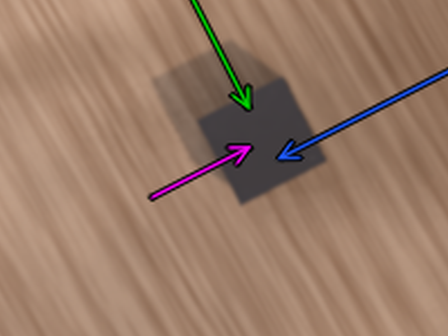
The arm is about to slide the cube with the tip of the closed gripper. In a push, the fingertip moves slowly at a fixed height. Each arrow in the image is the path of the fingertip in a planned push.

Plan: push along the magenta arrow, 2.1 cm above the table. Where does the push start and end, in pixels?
From (151, 197) to (248, 147)

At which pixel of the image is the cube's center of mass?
(264, 139)

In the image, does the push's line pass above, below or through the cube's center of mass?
Through it

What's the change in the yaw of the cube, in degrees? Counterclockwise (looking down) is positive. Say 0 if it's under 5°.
0
